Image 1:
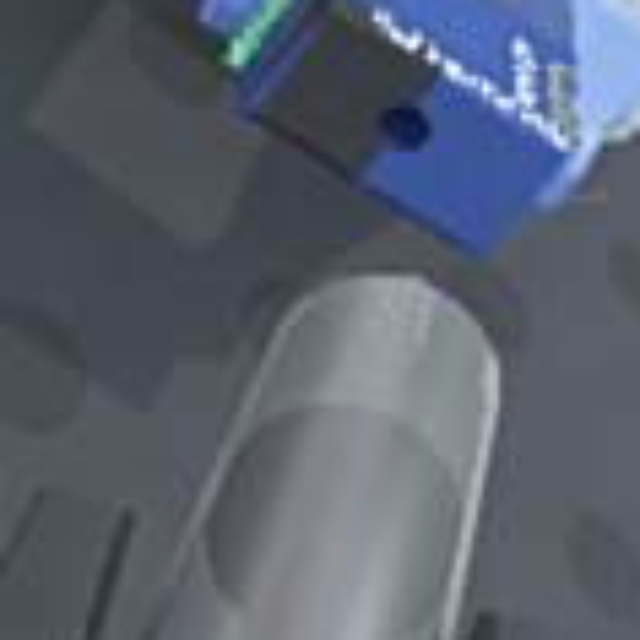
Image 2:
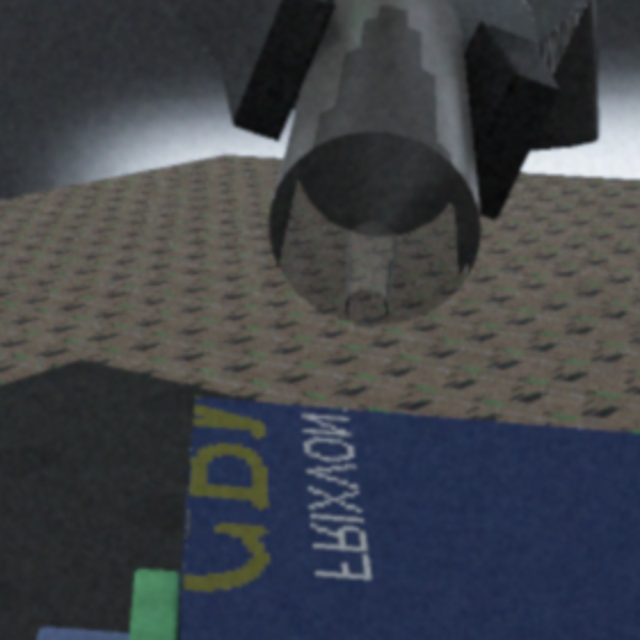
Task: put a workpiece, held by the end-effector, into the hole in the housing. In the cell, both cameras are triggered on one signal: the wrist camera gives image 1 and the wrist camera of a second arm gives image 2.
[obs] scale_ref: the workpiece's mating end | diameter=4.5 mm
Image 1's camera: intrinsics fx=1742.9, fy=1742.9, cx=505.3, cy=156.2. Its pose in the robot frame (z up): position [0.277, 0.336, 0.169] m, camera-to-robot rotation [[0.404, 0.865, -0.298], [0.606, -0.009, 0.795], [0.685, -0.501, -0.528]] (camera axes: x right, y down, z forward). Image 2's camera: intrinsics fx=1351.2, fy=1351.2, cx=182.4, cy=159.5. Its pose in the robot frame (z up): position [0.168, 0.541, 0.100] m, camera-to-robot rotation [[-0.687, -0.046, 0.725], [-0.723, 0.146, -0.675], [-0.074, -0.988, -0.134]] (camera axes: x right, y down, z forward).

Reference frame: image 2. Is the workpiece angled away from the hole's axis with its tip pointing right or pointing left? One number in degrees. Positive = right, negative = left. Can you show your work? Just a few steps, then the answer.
Tip at (366, 308)
50 mm back along its center line: (383, 110)
If it were straight, that would be at (328, 112)
The difference has a component of 53.7 px right
At about 8.7 px/mm, that's 53.7 / 8.7 = 6.2 mm
Its back end leans asin(6.2 / 50) = 7° that way, so its tip points left
So: -7
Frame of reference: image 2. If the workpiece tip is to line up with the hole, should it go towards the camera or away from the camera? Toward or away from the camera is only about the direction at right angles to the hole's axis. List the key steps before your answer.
Image 2: tip at (366, 308), hole at (457, 528)
Image 1: tip at (411, 292), hole at (403, 129)
Let g be the gap along the axis, d the offset away from image 2's camera, and s the offset to the right in image 2
s ≈ -2.8 mm
In image 2 it looks 18.3 mm out along the axis: 0.6 g - 0.8 d - 0.02 s = 18.3
In image 1 it looks 14.7 mm out along the axis: 0.46 g + 0.62 d - 0.63 s = 14.7
Solving: g = 29.3 mm, d = -0.9 mm
So: Away
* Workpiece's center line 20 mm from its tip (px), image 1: (374, 407)
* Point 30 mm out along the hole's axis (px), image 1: (383, 282)
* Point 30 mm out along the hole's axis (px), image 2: (402, 307)
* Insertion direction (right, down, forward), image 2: [-0.04, 0.35, -0.94]
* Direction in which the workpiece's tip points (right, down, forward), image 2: [-0.16, 0.36, -0.92]
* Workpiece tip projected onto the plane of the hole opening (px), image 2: (408, 523)
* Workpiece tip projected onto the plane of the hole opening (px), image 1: (427, 143)
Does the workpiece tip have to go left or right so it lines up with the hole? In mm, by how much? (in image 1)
Left, 2.7 mm
